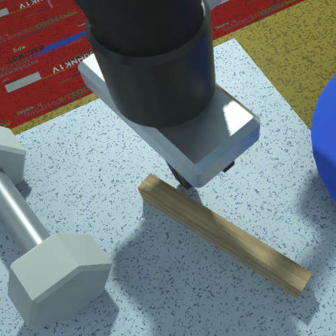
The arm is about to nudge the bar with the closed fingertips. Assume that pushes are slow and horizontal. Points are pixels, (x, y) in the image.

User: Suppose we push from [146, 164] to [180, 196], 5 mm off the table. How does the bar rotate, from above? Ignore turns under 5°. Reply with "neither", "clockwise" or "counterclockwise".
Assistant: neither
